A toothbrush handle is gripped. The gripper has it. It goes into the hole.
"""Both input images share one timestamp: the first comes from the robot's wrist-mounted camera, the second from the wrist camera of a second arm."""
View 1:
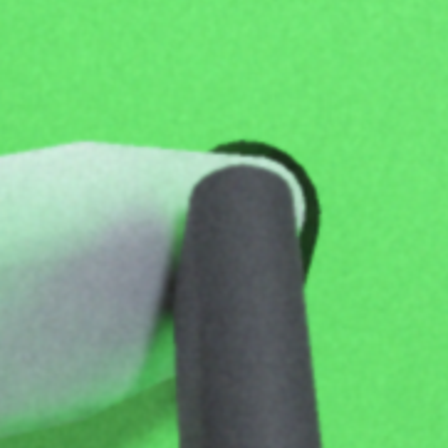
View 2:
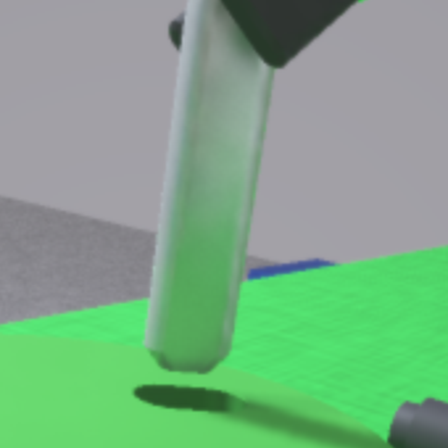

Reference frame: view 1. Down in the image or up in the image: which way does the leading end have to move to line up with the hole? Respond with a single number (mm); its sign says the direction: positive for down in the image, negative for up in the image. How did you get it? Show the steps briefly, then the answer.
Leading end at [251, 246], hole at [236, 252]
Gap along the axis ≈ 5.2 mm
Pushed straight in, it lands at [260, 244]
Its miss has a component of 8.6 px up in the image
Scale that way ≈ 10.3 px/mm
Offset = 8.6 / 10.3 = 0.8 mm
Answer: +0.8
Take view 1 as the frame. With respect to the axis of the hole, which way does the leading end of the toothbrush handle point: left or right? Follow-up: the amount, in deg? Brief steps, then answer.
Leading end at [251, 246]
50 mm back along its center line: [122, 272]
If it were straight, that would be at [116, 274]
The difference has a component of 5.6 px right
At about 14.48 px/mm, that's 5.6 / 14.48 = 0.4 mm
Its back end leans asin(0.4 / 50) = 0° that way
Answer: 0 degrees
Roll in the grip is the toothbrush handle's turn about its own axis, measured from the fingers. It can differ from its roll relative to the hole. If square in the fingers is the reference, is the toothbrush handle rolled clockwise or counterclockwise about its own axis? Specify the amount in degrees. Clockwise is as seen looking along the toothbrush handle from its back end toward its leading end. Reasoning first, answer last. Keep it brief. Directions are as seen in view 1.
Across its leading end, its midline runs from [238, 297] to [264, 194]
Square in the fingers, that would run from [249, 299] to [252, 193]
So it's rolled about 13° clockwise
Answer: Clockwise, 13 degrees
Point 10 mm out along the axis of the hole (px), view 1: [216, 257]
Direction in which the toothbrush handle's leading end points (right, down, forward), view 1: [0.31, 0.10, 0.95]
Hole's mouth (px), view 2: [189, 398]
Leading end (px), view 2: [184, 368]
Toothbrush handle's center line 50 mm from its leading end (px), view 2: [222, 97]
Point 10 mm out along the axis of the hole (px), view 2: [197, 348]
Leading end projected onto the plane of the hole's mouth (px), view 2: [180, 393]
